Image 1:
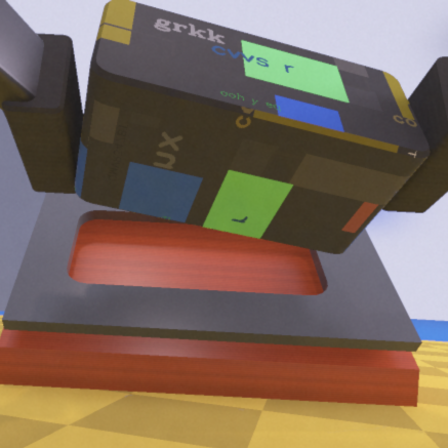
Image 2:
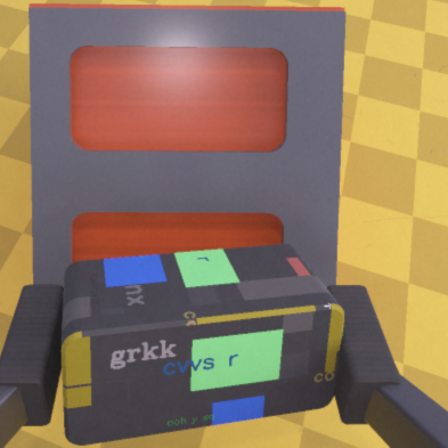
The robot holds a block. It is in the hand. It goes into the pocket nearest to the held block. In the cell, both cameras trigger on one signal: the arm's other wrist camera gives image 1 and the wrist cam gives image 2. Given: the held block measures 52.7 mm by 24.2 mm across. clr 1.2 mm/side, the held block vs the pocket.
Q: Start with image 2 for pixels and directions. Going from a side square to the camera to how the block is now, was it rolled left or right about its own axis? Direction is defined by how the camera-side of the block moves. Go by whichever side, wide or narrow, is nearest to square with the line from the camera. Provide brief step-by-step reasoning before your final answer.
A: Across its leading end, its midline runs from (68, 309) to (290, 287)
Square to the camera, that would run from (75, 339) to (288, 259)
So it's rolled about 17° right
So: Right
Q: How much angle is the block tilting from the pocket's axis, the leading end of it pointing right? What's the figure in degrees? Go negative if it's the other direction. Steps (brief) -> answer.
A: Leading end at (184, 298)
20 mm back along its center line: (205, 361)
If it were straight, that would be at (185, 346)
The difference has a component of 19.4 px right
At about 5.27 px/mm, that's 19.4 / 5.27 = 3.7 mm
Its rear end leans asin(3.7 / 20) = 11° that way, so its leading end points left
So: -11
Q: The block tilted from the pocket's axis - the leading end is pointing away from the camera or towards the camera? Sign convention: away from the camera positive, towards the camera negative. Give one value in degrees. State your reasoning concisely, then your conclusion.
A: Leading end at (184, 298)
20 mm back along its center line: (205, 361)
If it were straight, that would be at (185, 346)
The difference has a component of 17.3 px away from the camera
At about 5.03 px/mm, that's 17.3 / 5.03 = 3.4 mm
Its rear end leans asin(3.4 / 20) = 10° that way, so its leading end points towards the camera
So: -10
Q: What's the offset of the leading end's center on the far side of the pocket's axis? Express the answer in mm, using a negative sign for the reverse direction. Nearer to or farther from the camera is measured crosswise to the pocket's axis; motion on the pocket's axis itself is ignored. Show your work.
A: Image 2: leading end at (184, 298), pocket at (177, 262)
Image 1: leading end at (214, 187), pocket at (195, 248)
Let g be the gap along the axis, d the offset away from image 2's camera, and s the offset to the right in image 2
s ≈ 1.6 mm
In image 2 it looks 7.7 mm out along the axis: 0.37 g + 0.93 d - 0.01 s = 7.7
In image 1 it looks 12.3 mm out along the axis: 0.79 g - 0.6 d + 0.09 s = 12.3
Solving: g = 16.7 mm, d = 1.7 mm
So: 1.7
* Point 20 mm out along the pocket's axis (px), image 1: (207, 167)
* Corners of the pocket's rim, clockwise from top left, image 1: (81, 209), (306, 221), (332, 296), (63, 281)
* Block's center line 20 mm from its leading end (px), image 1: (256, 94)
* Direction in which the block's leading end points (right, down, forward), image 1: [-0.22, 0.55, 0.80]
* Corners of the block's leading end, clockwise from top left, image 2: (67, 263), (294, 244), (286, 328), (70, 354)
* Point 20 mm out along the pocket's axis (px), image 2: (177, 297)
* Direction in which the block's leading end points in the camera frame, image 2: [-0.20, -0.25, 0.95]
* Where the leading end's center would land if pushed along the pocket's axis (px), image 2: (183, 268)
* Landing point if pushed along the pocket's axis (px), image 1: (203, 254)
